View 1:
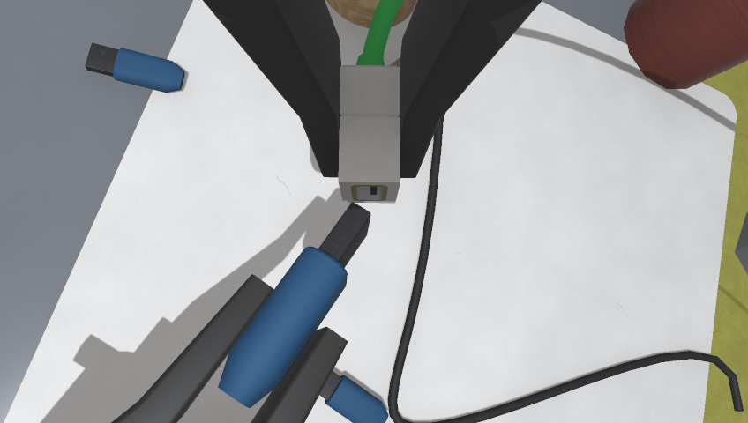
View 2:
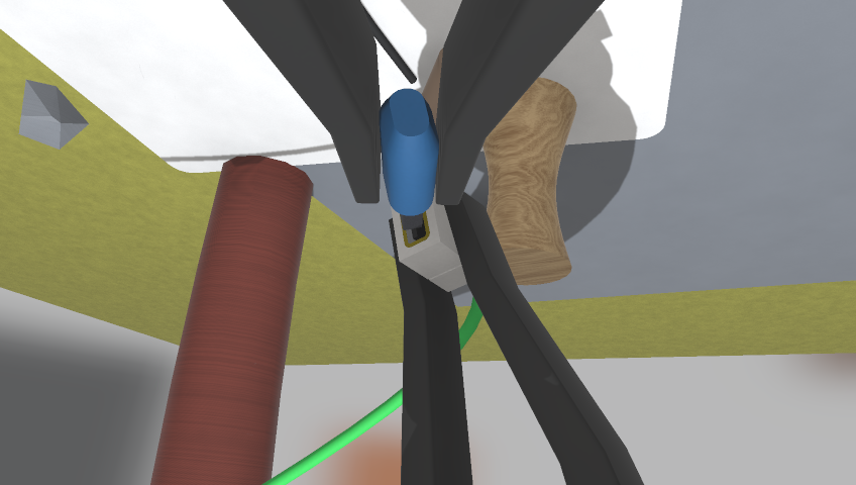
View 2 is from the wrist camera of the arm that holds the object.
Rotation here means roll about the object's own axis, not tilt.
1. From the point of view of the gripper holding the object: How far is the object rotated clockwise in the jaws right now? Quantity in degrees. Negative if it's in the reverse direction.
-13
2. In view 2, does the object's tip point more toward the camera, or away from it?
away
